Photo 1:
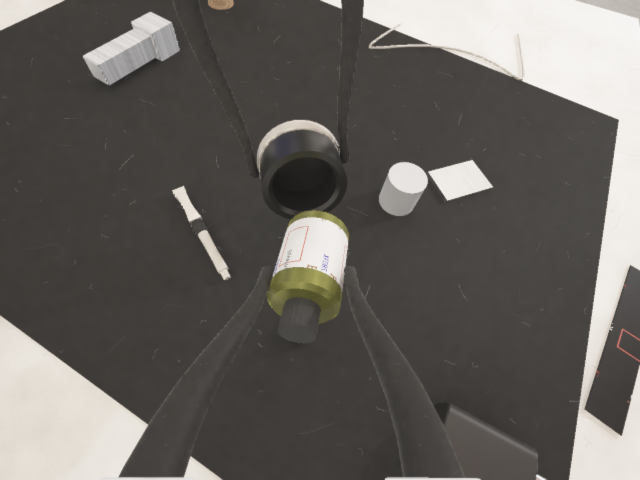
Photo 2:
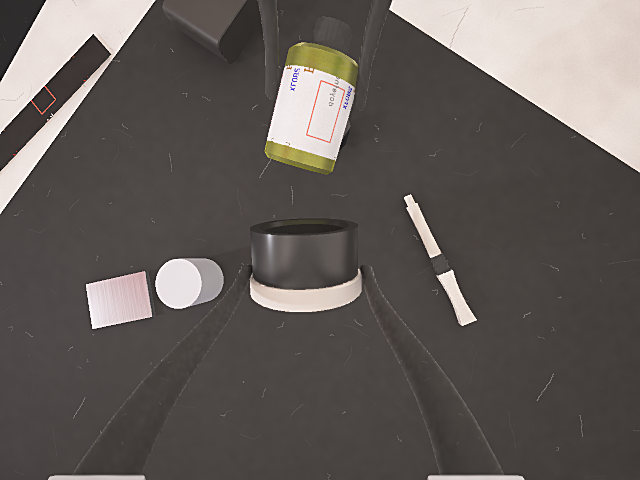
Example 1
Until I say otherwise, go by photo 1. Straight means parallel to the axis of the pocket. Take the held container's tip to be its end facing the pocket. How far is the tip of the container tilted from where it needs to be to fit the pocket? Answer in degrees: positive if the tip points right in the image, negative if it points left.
+17°
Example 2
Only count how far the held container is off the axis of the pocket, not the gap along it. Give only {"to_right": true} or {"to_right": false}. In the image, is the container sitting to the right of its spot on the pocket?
{"to_right": true}
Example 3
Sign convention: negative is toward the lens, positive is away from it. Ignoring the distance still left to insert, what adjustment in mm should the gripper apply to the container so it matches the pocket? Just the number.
-8
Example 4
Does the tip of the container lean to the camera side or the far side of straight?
It leans to the far side, by 3°.
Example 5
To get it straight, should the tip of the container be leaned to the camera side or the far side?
Lean it 3° to the camera side.
